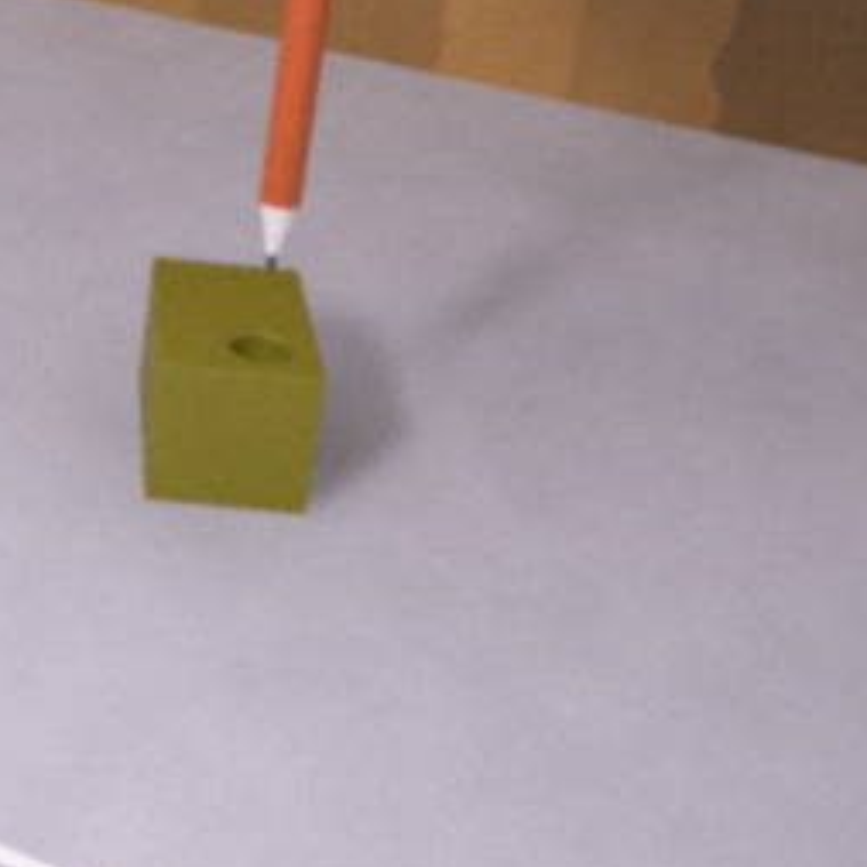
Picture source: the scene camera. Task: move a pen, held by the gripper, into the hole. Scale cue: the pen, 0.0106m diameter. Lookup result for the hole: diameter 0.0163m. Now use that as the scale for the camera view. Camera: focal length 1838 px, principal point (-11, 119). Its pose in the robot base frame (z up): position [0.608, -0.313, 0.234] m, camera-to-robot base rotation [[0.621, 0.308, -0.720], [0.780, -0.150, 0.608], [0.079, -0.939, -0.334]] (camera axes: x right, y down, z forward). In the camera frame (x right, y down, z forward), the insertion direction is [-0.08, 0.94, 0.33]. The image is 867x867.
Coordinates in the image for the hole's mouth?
(262, 347)
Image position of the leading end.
(269, 270)
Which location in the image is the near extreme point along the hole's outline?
(260, 360)
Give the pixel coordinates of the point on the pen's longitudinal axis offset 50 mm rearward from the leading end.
(296, 82)
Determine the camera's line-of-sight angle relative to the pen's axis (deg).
67 deg
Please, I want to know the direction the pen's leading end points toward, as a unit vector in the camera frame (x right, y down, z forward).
[-0.08, 0.94, 0.33]
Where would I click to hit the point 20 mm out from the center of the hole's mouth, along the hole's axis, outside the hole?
(272, 276)
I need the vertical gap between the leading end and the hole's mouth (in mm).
24 mm
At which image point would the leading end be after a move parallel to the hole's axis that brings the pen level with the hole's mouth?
(257, 355)
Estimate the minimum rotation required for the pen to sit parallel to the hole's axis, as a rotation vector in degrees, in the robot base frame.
[0, 0, 0]
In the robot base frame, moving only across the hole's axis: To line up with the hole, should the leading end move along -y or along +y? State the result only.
+y
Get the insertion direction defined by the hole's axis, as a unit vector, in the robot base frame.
[0.00, 0.00, -1.00]
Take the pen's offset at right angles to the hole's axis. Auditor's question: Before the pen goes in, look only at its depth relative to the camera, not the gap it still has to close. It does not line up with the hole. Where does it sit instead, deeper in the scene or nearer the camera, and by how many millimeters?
Nearer the camera, 5 mm
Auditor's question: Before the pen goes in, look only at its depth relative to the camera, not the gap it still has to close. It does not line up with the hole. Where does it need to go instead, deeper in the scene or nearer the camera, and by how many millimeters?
Deeper in the scene, 5 mm
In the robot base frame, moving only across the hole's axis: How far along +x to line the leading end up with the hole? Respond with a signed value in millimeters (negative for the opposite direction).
-3
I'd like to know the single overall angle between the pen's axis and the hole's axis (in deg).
0 deg
